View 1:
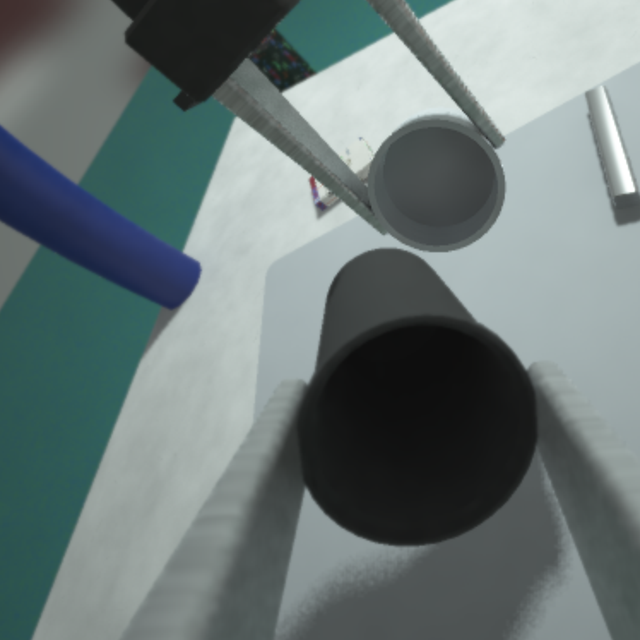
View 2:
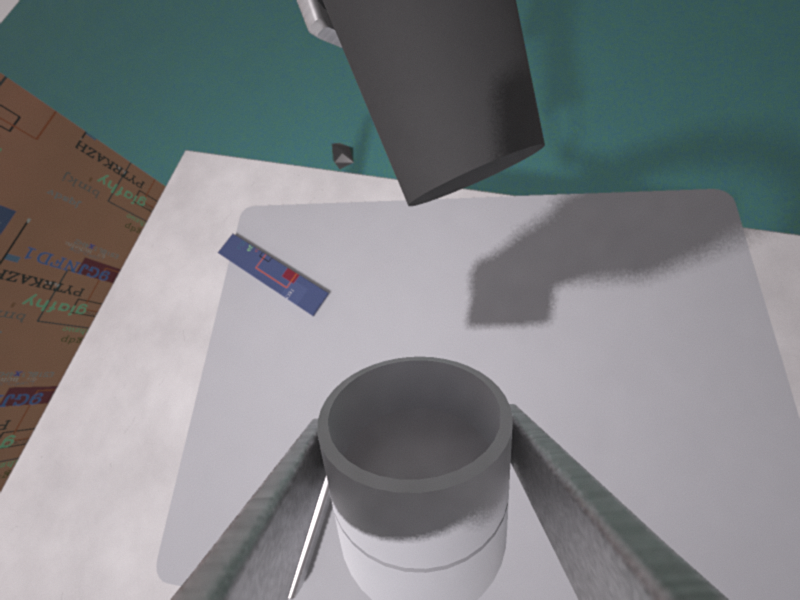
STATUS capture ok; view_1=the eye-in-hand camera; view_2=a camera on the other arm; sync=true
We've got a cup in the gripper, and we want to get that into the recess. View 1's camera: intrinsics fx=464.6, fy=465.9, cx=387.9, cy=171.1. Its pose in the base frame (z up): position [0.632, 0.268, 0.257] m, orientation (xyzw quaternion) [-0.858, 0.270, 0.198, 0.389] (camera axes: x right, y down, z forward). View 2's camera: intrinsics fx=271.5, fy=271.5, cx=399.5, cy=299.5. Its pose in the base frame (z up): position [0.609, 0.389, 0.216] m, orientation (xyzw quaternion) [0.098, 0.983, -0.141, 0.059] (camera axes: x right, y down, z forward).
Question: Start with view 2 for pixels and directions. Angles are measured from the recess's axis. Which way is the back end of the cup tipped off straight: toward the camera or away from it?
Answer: The back end is tipped away from the camera.
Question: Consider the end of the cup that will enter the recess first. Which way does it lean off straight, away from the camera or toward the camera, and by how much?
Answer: Toward the camera, 2°
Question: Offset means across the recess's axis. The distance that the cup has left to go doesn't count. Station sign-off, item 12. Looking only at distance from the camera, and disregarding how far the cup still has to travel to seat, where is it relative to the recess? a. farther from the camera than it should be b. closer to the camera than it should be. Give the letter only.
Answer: a
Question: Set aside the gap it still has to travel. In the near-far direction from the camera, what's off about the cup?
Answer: It's too far from the camera.
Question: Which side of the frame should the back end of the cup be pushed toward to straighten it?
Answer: Right
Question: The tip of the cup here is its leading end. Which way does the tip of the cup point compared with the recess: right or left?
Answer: Right
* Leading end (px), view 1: (386,306)
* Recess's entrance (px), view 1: (434,188)
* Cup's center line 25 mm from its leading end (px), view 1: (398,351)
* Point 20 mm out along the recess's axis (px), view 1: (431,204)
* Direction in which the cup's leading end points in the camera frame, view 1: [-0.11, -0.11, 0.99]
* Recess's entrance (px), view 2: (412,402)
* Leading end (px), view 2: (470,179)
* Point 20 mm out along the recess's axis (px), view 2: (407,337)
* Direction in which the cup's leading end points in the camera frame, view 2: [0.37, 0.91, 0.20]
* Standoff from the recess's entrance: 57 mm
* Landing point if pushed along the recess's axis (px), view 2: (471,383)
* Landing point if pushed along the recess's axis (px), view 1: (409,229)
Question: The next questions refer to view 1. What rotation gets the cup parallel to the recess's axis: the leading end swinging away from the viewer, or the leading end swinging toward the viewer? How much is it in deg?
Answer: 11° toward
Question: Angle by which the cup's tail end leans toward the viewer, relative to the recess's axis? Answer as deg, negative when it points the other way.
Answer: 11
